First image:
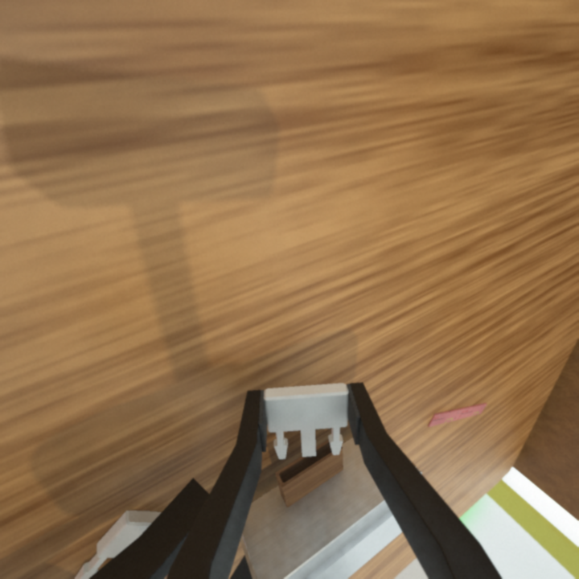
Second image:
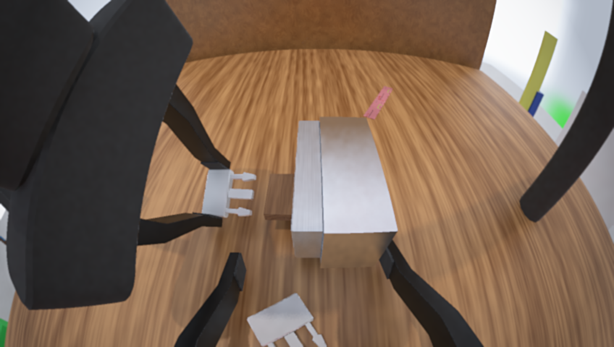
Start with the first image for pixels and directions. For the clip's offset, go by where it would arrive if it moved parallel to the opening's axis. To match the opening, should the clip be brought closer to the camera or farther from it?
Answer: Farther

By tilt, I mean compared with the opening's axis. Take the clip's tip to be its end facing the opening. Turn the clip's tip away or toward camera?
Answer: away

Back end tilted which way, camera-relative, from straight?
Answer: Away from the camera.

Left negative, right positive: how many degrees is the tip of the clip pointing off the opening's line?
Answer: -4°

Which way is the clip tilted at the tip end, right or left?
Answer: Left

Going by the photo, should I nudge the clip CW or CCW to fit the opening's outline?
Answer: Nudge it 26° CCW.

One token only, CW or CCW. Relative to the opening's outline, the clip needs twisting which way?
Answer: CCW
